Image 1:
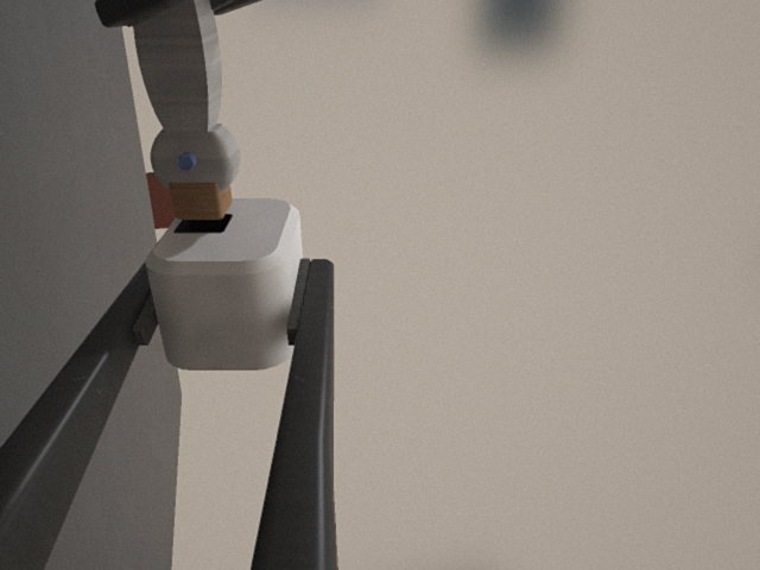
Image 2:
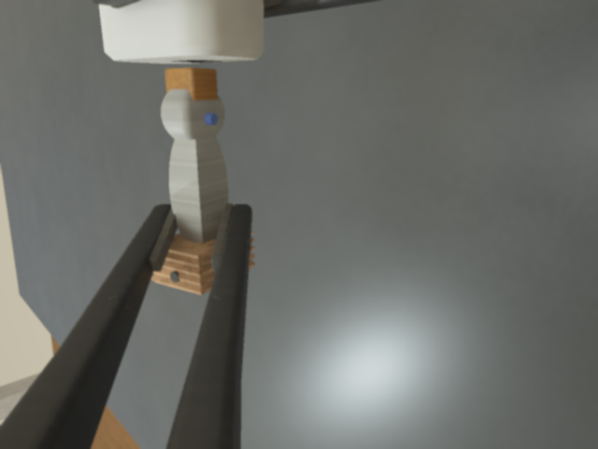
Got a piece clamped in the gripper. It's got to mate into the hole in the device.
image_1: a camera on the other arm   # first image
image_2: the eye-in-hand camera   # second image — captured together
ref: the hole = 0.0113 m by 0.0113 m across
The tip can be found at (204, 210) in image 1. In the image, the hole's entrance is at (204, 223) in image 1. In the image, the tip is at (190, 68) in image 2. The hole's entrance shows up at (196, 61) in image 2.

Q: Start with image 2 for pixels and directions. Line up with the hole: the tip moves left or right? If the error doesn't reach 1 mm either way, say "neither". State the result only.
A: Right
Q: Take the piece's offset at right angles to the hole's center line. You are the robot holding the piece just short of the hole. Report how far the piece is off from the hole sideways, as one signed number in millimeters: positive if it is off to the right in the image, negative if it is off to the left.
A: -1.8 mm
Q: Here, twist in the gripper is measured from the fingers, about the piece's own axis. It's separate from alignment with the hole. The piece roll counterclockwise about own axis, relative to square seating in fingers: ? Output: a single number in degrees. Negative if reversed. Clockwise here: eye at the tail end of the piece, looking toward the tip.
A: 29
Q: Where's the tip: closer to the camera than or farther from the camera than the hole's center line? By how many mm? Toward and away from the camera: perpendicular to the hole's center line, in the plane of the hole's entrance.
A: Farther, 2.1 mm
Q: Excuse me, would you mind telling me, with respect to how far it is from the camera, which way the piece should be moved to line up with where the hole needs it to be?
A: Nearer the camera
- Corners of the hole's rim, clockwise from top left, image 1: (186, 213), (234, 213), (223, 233), (171, 233)
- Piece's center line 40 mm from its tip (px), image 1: (175, 23)
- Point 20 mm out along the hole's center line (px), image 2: (201, 133)
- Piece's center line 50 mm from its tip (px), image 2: (202, 236)
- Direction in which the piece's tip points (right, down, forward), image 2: [-0.01, -0.96, -0.28]
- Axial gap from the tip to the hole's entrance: 1.9 mm
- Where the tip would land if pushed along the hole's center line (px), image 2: (190, 61)
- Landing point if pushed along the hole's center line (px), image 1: (206, 218)
